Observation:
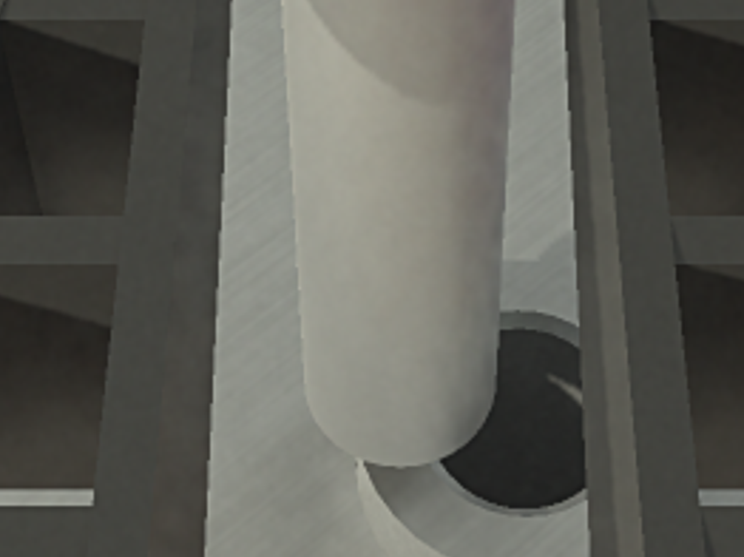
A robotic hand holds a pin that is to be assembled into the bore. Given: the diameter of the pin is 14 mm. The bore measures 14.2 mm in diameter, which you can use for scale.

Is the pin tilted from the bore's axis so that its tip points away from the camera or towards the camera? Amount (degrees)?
Towards, 3°
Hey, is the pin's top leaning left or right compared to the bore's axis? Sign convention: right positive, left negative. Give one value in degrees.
0
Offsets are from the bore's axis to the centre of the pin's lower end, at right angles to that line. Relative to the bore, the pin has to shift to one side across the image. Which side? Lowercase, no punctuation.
right
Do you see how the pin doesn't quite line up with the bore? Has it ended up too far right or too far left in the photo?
It's ended up too far left.
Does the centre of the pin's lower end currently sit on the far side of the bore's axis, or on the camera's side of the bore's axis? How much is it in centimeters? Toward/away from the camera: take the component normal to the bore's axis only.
0.0 cm
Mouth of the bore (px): [522, 410]
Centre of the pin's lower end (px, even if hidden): [400, 382]
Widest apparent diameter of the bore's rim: 193 px
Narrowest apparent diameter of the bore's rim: 179 px
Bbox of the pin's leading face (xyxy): [314, 307, 485, 462]
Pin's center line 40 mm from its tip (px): [398, 43]
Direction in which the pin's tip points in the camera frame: [0.00, 0.72, 0.69]
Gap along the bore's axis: 0.3 cm
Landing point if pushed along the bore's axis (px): [400, 403]
